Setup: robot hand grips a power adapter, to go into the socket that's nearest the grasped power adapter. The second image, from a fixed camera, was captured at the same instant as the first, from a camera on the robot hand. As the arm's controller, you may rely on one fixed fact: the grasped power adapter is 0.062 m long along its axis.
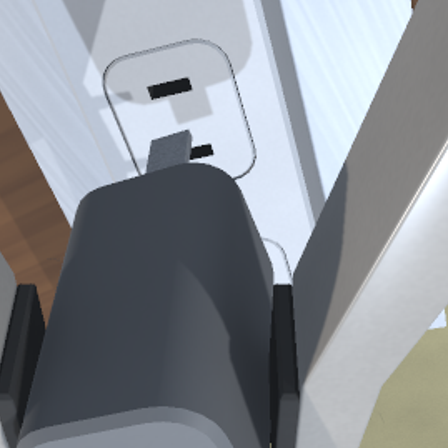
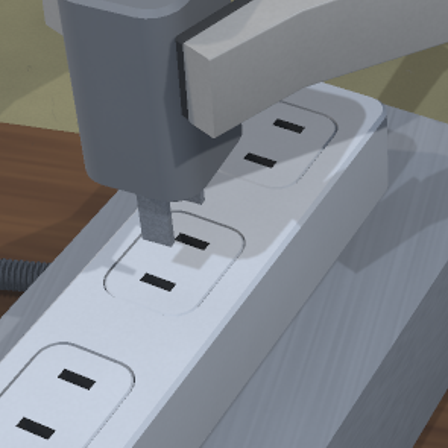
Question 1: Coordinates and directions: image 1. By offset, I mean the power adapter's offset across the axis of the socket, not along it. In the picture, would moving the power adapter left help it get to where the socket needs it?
Yes
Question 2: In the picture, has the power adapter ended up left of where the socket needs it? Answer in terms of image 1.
No
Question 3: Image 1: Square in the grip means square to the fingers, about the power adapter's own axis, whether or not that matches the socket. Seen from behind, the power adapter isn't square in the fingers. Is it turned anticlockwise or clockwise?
anticlockwise
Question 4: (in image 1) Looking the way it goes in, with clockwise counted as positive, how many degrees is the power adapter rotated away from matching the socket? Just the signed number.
-4.7
